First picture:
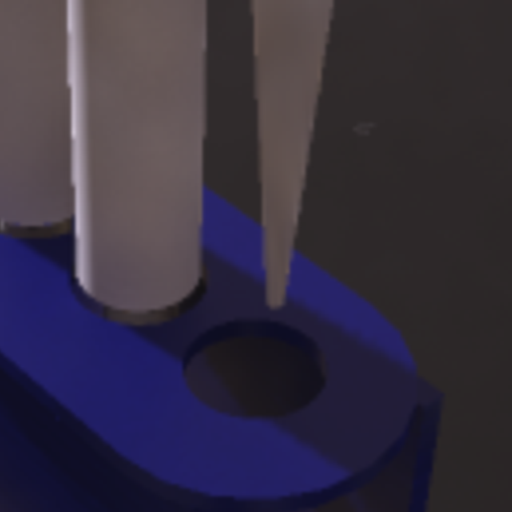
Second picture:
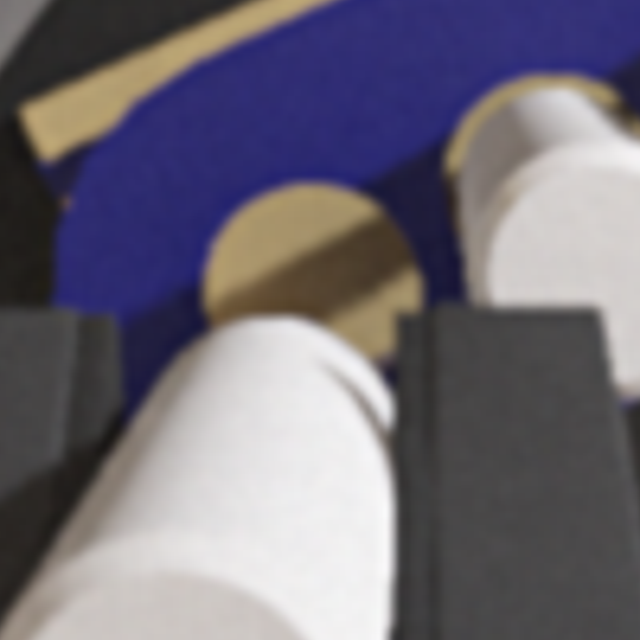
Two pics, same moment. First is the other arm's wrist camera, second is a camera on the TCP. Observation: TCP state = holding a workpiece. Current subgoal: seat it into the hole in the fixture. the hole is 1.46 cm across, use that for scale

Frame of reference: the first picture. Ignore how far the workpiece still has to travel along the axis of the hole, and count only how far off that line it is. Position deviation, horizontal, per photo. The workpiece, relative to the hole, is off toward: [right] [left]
Right
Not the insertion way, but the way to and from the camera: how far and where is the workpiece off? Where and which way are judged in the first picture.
0.7 mm too far from the camera
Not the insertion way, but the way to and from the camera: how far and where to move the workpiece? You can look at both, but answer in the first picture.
0.7 mm closer to the camera
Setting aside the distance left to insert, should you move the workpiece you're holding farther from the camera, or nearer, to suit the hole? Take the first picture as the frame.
Nearer
